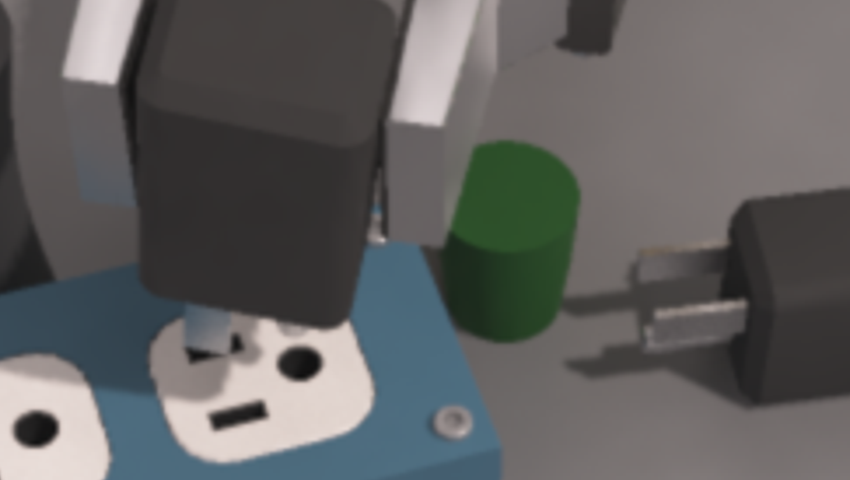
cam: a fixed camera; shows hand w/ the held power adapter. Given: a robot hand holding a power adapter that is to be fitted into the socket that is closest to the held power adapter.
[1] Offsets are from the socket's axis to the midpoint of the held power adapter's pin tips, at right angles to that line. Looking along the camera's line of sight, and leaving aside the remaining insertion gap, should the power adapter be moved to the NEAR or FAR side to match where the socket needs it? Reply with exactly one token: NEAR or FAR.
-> NEAR
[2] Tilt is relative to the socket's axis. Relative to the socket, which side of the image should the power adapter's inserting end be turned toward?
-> Right
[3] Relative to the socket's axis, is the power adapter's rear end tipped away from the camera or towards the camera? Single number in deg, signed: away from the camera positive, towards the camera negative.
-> -7
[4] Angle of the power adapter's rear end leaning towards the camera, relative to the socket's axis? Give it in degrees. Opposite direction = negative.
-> +7
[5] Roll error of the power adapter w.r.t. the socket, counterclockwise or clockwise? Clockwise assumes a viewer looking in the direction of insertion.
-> Clockwise
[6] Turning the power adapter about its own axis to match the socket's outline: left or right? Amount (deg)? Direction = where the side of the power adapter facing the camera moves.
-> 27° right
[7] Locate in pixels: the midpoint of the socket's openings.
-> [260, 373]
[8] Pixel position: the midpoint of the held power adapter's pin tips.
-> [252, 317]
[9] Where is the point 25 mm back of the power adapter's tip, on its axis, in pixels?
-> [258, 211]
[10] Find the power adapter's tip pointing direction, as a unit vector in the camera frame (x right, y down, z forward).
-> [-0.13, 0.40, 0.91]
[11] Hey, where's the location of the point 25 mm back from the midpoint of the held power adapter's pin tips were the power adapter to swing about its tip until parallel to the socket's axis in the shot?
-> [240, 195]
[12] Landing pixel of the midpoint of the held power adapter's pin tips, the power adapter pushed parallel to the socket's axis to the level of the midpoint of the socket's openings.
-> [257, 365]
